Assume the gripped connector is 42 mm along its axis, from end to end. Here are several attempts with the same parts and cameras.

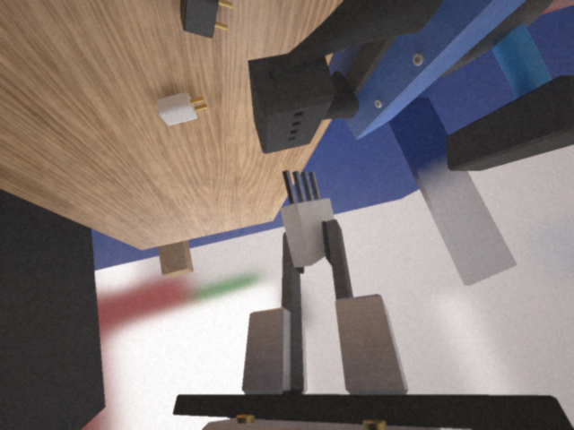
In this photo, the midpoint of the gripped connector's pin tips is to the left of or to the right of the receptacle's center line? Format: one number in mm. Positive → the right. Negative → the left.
-3.3
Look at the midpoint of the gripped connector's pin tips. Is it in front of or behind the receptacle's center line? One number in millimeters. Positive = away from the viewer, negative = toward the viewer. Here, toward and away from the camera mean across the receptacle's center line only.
+6.7
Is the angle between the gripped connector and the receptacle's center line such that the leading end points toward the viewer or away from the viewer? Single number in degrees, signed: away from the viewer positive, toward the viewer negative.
-2
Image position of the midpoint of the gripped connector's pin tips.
(299, 171)
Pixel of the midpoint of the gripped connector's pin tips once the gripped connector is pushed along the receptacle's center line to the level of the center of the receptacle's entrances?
(289, 135)
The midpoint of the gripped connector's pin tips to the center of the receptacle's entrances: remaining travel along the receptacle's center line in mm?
18.1 mm

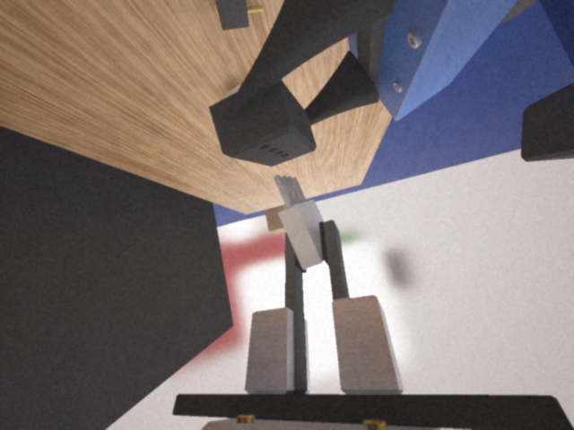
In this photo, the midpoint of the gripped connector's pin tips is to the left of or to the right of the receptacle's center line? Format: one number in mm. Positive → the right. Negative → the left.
+1.2
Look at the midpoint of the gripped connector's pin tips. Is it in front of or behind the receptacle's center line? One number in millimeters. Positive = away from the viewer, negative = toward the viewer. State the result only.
+9.1
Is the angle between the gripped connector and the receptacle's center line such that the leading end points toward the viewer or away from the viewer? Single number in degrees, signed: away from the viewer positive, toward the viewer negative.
+2
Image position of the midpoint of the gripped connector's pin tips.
(285, 176)
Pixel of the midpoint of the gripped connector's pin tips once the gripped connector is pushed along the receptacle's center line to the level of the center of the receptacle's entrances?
(279, 155)
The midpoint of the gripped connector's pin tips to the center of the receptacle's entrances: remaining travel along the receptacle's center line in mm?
10.5 mm

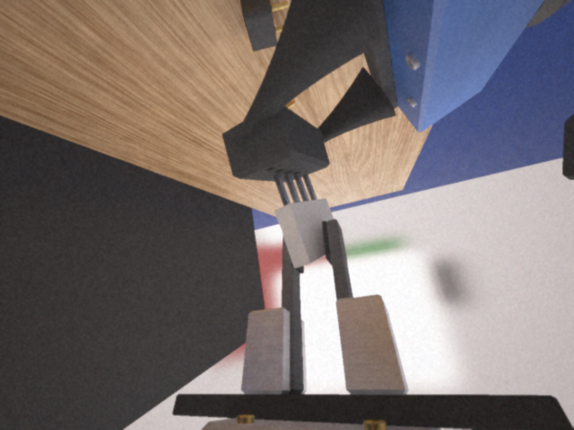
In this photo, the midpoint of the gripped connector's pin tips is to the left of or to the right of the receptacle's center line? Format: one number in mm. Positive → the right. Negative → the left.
+3.2
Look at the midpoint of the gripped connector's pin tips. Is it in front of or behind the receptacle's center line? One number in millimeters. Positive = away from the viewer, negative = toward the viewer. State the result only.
+6.5
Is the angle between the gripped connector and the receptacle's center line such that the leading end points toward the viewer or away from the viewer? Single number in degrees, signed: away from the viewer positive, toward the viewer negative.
+3
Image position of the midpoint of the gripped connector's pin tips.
(292, 175)
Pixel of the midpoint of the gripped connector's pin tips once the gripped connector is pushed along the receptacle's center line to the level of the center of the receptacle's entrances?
(291, 172)
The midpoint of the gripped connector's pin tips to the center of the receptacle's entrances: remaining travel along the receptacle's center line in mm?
1.2 mm

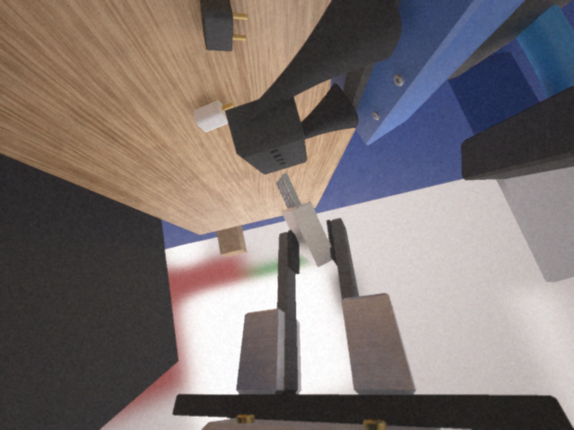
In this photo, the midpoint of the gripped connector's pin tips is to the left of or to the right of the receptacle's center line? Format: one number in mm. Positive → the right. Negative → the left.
-1.8
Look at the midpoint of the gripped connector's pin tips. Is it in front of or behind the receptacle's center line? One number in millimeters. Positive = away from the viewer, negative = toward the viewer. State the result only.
-2.8
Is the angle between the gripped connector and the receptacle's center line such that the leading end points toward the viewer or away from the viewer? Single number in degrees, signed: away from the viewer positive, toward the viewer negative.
-6
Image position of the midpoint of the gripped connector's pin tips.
(280, 178)
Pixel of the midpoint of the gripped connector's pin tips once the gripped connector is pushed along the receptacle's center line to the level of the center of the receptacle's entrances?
(274, 157)
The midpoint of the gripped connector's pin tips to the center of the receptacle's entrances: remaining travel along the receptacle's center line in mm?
10.3 mm
